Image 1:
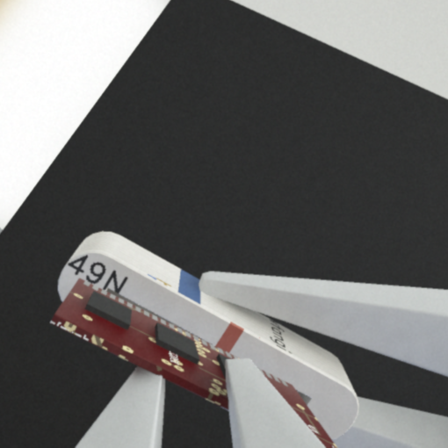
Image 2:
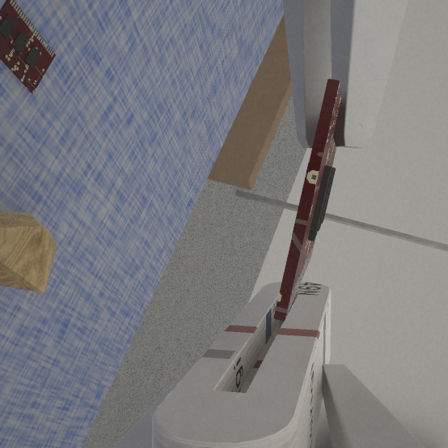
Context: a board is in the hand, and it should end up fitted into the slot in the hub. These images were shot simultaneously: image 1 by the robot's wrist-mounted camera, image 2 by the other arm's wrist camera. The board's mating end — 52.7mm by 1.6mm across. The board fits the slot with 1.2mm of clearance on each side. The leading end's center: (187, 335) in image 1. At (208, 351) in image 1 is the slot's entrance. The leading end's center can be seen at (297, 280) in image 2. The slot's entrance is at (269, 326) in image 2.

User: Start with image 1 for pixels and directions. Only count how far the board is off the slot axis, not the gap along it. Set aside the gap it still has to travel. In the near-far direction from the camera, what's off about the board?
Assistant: It's too near the camera.
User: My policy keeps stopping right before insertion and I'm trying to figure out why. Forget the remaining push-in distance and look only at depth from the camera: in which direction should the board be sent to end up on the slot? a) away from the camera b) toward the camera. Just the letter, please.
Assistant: a
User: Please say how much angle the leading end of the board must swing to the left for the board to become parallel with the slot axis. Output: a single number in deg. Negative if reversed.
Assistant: -5.6
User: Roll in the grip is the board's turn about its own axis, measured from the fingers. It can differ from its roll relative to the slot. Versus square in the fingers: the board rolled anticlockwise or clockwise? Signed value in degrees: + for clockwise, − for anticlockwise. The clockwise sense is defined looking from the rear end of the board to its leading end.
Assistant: 29.8
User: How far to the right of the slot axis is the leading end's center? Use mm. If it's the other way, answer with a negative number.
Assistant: -5
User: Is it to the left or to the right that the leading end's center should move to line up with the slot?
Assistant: right
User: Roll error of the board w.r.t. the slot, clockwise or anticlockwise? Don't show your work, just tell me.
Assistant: anticlockwise
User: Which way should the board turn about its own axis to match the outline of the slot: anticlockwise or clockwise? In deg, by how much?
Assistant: clockwise, 1.7°
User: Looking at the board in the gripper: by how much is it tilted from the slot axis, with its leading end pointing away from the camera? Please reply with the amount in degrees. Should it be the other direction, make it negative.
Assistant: 10.7
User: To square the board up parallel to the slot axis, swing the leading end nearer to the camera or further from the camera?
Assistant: nearer
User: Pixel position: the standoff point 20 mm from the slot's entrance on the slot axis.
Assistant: (209, 400)
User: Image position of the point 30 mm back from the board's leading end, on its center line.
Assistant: (200, 385)
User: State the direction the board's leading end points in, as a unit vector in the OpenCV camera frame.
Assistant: [-0.13, -0.03, 0.99]
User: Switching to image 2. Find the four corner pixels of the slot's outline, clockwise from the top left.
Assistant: (282, 290), (299, 291), (245, 392), (214, 389)
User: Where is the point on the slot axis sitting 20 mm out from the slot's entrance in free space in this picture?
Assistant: (270, 212)
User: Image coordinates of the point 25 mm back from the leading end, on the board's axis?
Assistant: (327, 149)
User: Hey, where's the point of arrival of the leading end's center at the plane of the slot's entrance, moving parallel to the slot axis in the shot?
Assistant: (296, 315)
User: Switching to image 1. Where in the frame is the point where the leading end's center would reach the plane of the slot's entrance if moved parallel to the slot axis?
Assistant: (187, 322)
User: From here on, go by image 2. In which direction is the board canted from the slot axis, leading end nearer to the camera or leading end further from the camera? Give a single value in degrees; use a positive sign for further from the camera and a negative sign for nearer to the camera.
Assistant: 1.5
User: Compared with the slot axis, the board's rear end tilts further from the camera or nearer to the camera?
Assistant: nearer
